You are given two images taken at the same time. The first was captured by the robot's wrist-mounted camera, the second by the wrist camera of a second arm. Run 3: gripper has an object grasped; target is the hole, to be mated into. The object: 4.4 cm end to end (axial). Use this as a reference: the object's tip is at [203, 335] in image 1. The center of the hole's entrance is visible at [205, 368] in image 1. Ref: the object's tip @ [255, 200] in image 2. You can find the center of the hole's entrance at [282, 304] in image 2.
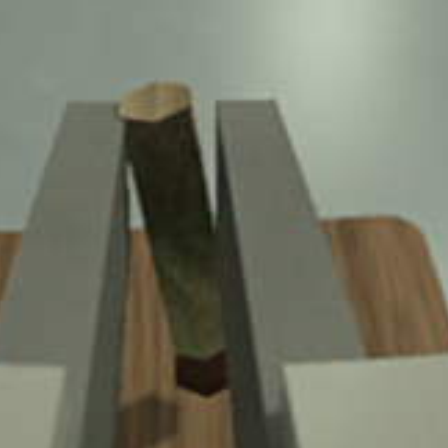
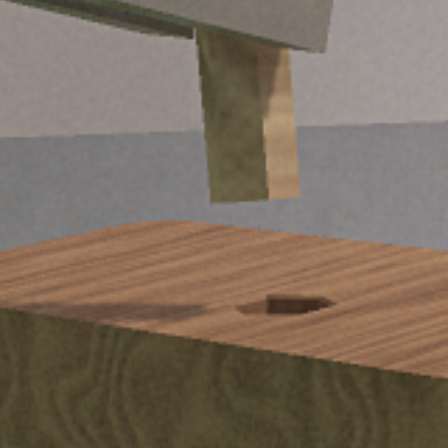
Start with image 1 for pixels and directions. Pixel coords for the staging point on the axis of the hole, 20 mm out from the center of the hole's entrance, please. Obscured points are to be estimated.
[202, 290]

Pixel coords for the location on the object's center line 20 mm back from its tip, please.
[183, 241]

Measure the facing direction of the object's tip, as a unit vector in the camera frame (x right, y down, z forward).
[0.18, 0.90, 0.40]

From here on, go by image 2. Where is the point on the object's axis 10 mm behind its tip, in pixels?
[248, 114]

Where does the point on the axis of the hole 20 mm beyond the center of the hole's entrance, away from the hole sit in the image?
[275, 139]

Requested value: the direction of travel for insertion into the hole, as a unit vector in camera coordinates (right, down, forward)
[0.03, 0.93, 0.37]

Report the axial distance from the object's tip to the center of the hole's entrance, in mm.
13

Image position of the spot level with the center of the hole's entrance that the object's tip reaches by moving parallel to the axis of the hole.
[260, 310]

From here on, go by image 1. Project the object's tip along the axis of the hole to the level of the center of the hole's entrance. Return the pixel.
[205, 385]

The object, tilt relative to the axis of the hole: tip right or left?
right

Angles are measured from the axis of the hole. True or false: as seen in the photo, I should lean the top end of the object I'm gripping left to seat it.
False

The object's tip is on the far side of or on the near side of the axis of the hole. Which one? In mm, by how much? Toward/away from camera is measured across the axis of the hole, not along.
4 mm to the near side

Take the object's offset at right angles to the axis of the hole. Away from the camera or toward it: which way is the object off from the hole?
toward

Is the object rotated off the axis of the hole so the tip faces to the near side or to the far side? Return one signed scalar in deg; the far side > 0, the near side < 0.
-5

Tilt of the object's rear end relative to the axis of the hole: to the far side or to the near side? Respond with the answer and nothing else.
far side
